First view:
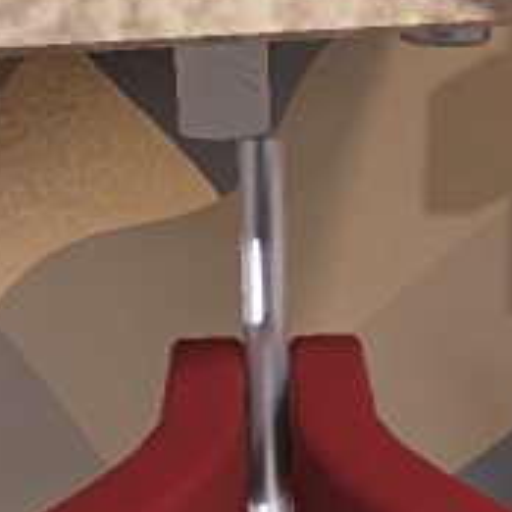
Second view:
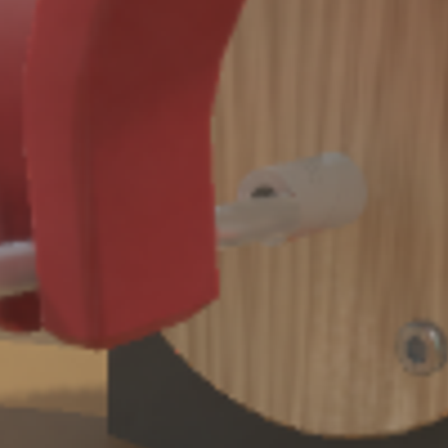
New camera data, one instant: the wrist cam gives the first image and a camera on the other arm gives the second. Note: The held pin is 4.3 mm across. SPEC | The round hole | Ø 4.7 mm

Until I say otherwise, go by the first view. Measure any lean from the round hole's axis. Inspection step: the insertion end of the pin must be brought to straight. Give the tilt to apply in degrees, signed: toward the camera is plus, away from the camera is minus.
2°

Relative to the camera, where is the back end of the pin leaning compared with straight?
Toward the camera
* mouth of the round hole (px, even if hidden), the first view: (224, 129)
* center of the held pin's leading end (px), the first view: (260, 130)
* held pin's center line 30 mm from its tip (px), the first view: (268, 430)
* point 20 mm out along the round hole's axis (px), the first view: (232, 333)
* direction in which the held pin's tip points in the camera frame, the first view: [-0.03, -0.94, -0.34]
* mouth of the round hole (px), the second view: (265, 207)
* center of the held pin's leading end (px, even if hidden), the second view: (288, 213)
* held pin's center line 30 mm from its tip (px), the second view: (83, 254)
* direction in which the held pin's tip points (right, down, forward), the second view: [0.59, -0.23, 0.77]
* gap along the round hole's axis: 0 mm
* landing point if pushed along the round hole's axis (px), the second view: (289, 213)
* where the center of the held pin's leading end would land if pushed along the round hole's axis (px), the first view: (260, 128)
